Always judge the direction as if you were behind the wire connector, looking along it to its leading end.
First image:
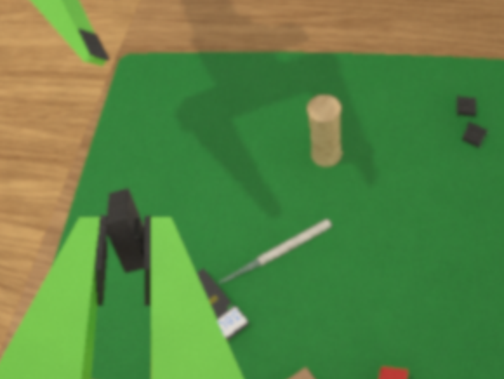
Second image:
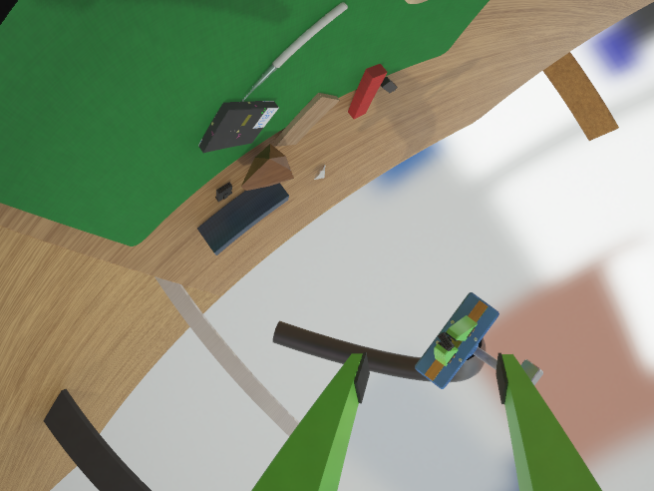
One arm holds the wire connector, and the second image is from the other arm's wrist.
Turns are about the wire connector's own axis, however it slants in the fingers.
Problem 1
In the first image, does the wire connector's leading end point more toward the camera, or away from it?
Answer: away

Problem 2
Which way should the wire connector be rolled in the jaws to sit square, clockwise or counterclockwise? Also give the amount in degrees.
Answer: clockwise, 18 degrees
